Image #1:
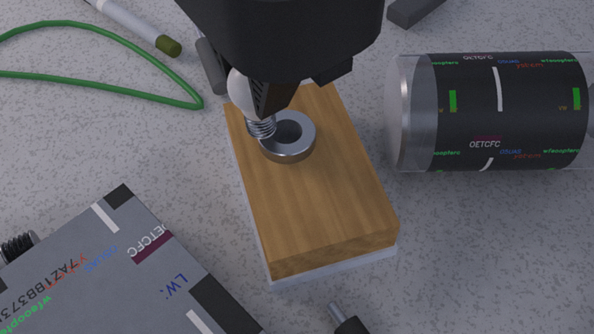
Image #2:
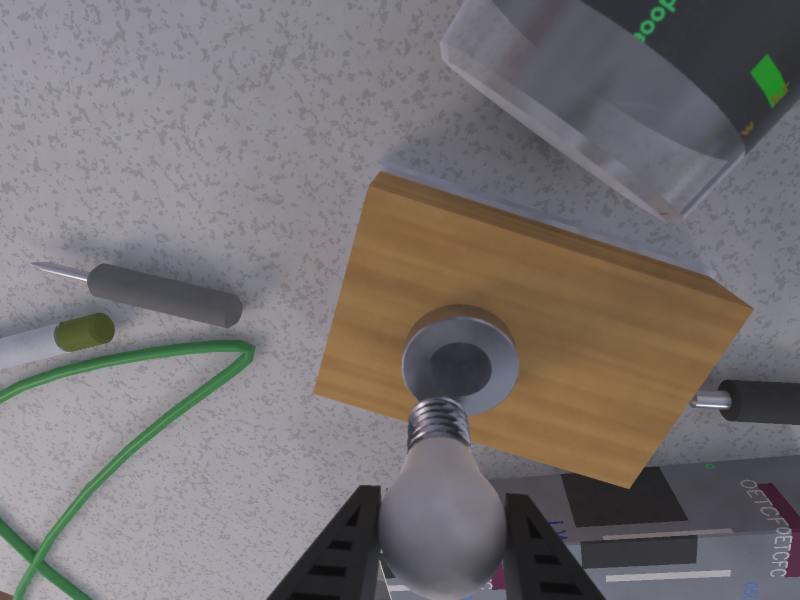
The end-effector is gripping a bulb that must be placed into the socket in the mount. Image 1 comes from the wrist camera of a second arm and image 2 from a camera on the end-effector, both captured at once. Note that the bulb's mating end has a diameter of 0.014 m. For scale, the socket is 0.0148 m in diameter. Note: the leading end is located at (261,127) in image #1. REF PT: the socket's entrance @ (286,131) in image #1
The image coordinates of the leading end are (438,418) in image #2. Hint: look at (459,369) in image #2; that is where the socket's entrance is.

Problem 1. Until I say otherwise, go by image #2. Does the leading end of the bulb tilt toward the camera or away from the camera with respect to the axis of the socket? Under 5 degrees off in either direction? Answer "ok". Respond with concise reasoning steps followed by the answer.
If it were straight, the bulb would be seen about 38° from end-on
It's seen about 40° from end-on
Its tail end leans 40 - 38 = 2° away from the camera, so its leading end points toward the camera
=> ok

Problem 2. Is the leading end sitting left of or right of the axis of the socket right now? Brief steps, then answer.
Leading end at (438,418), socket at (459,369)
Gap along the axis ≈ 5.2 mm
Pushed straight in, it lands at (438,404)
Its miss has a component of 21.4 px left
Scale that way ≈ 4.24 px/mm
Offset = 21.4 / 4.24 = 5.0 mm
=> left

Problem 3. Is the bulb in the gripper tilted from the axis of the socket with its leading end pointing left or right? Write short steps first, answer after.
Leading end at (438,418)
30 mm back along its center line: (441,531)
If it were straight, that would be at (434,527)
The difference has a component of 6.9 px right
At about 5.74 px/mm, that's 6.9 / 5.74 = 1.2 mm
Its tail end leans asin(1.2 / 30) = 2° that way, so its leading end points left
=> left

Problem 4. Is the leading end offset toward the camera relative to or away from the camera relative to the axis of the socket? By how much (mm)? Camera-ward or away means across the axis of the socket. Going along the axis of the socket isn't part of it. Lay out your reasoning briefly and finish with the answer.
Image #2: leading end at (438,418), socket at (459,369)
Image #1: leading end at (261,127), socket at (286,131)
Let g be the gap along the axis, d the offset away from image #2's camera, and s the offset to the right in image #2
s ≈ -5.0 mm
In image #2 it looks 11.0 mm out along the axis: 0.54 g + 0.84 d + 0.04 s = 11.0
In image #1 it looks 2.4 mm out along the axis: 0.63 g - 0.42 d - 0.66 s = 2.4
Solving: g = 5.2 mm, d = 10.0 mm
=> away, 10.0 mm

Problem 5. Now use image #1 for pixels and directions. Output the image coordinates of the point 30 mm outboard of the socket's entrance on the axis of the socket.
(283,85)

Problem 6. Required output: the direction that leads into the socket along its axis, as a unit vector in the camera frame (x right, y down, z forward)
[0.02, 0.57, 0.82]

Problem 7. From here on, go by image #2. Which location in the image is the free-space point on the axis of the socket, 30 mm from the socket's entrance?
(463,462)

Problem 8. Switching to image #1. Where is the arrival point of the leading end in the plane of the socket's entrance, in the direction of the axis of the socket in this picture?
(262,134)

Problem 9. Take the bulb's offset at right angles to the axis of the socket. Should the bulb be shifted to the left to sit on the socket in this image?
No
